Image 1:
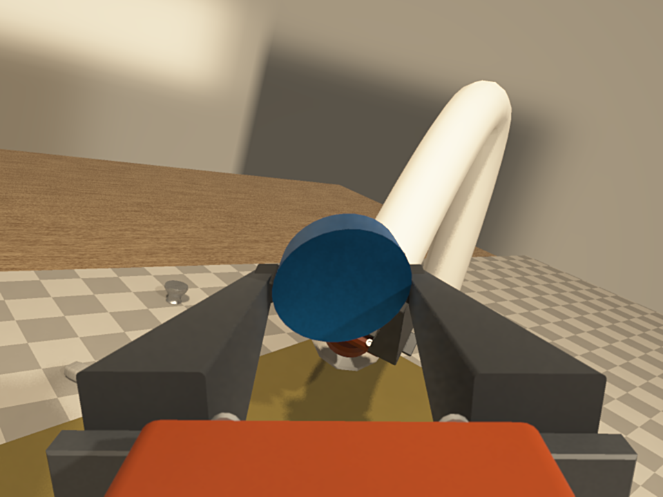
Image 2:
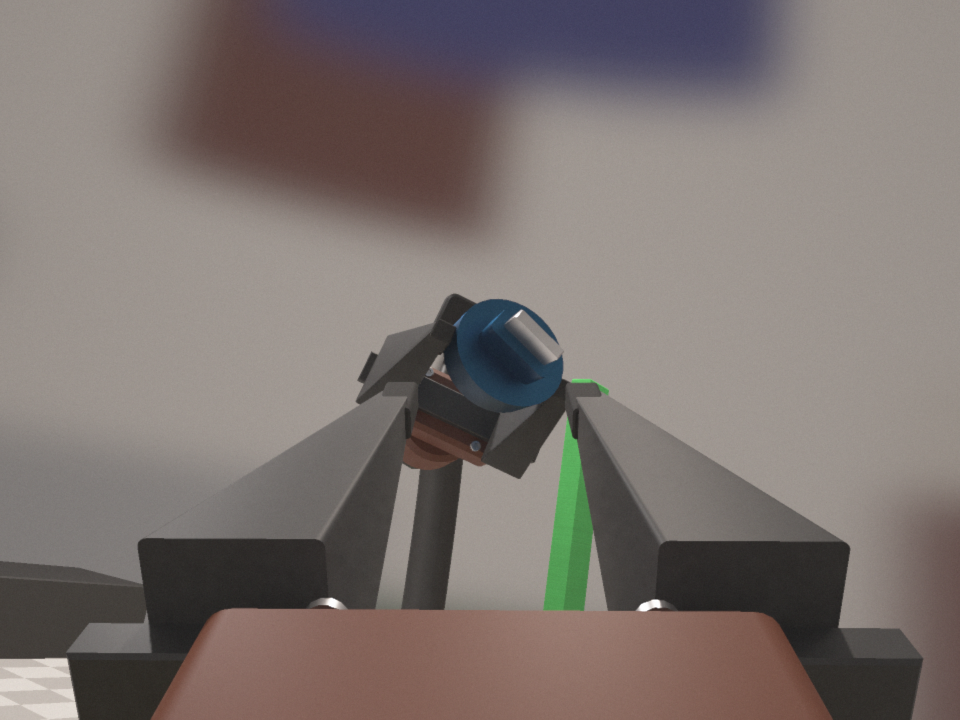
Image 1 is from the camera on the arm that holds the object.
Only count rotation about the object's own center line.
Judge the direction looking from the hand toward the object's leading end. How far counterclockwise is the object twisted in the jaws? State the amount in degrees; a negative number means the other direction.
19

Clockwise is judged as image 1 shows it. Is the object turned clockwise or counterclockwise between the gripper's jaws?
counterclockwise

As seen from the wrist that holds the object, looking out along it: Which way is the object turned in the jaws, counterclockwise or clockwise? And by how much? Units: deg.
19° counterclockwise

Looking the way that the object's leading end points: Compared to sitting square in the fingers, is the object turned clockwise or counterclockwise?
counterclockwise
